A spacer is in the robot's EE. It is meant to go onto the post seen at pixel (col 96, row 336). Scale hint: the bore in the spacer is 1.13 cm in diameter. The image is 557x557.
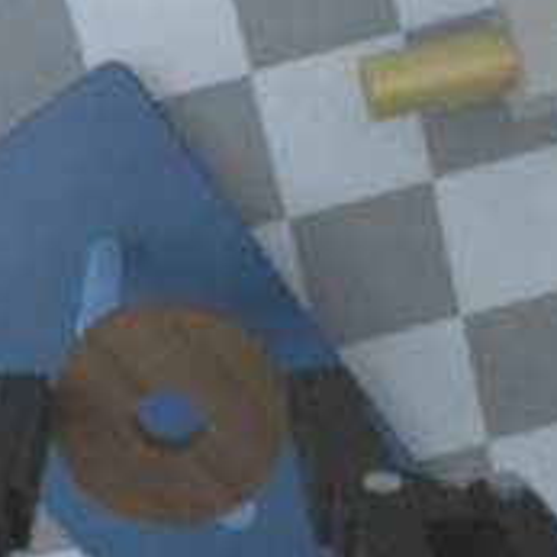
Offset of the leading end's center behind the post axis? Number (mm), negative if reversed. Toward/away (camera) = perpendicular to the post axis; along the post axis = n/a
8.3
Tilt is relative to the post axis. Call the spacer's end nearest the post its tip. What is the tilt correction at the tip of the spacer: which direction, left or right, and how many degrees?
Left, 4.8°
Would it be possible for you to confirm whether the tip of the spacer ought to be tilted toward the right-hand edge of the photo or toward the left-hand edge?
It ought to be tilted toward the left-hand edge.
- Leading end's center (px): (171, 405)
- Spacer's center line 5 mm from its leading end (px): (169, 418)
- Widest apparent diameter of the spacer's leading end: 233 px
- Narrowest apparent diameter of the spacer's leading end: 213 px
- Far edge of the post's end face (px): (96, 354)
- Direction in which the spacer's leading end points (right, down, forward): [0.05, -0.33, 0.94]
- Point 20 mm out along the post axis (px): (91, 381)
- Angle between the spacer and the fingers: 4.4 degrees
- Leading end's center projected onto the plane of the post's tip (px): (170, 385)
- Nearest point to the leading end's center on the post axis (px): (94, 355)
